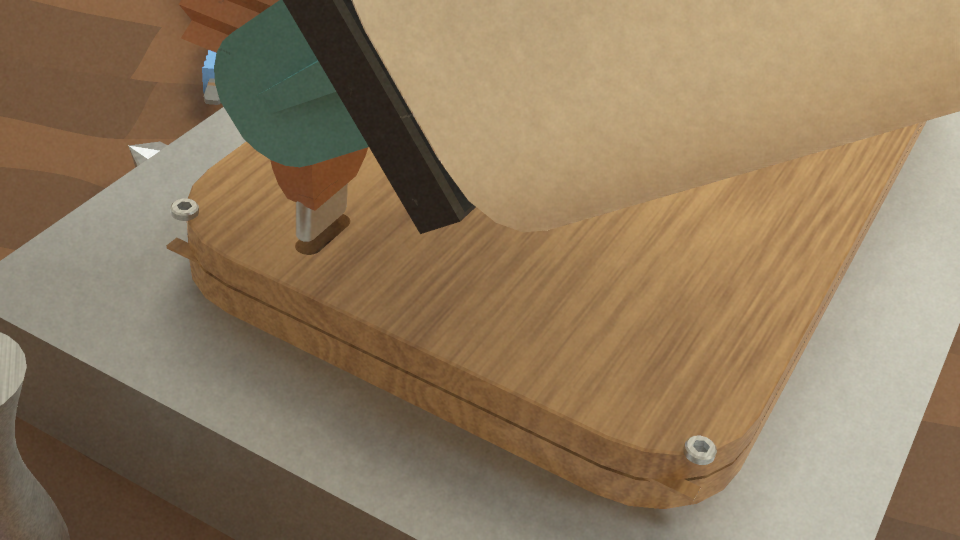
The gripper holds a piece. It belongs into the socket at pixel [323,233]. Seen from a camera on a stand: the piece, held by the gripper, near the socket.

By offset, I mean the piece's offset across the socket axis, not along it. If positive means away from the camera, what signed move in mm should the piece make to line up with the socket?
+17.1 mm
